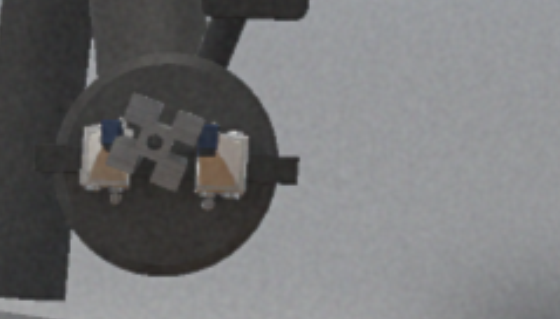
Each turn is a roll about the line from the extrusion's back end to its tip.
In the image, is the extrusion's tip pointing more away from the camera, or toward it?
toward
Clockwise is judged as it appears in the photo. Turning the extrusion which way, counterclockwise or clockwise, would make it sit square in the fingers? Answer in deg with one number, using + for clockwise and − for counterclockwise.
-18
